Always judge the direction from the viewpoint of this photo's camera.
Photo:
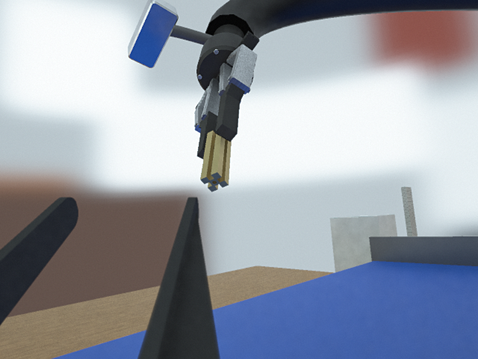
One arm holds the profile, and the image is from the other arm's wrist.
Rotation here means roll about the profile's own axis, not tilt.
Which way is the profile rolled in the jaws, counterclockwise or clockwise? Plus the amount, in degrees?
24 deg clockwise
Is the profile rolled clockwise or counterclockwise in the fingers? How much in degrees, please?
24 deg clockwise
